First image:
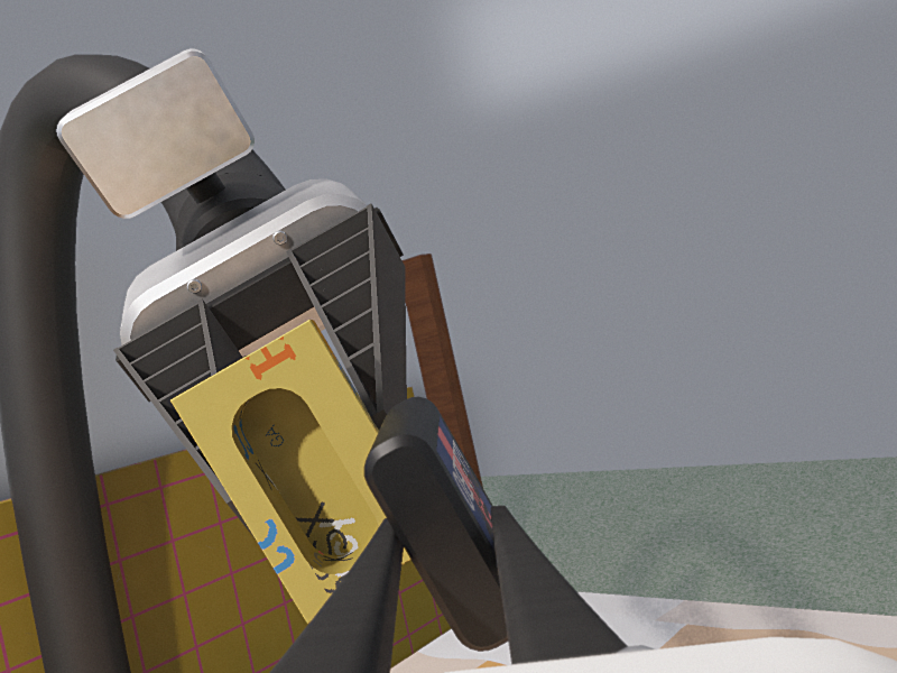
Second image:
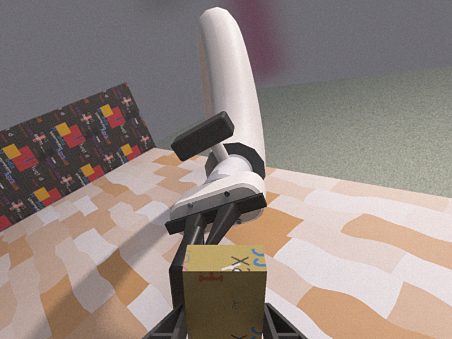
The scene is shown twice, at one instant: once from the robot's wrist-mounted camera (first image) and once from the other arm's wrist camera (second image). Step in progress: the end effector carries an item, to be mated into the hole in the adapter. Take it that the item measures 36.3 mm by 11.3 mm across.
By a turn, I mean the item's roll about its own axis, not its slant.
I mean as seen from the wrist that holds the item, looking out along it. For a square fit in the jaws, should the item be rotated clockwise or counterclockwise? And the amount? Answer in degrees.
clockwise, 23.0 degrees

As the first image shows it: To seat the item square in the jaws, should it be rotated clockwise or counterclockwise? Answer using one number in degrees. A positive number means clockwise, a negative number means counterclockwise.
+23.0
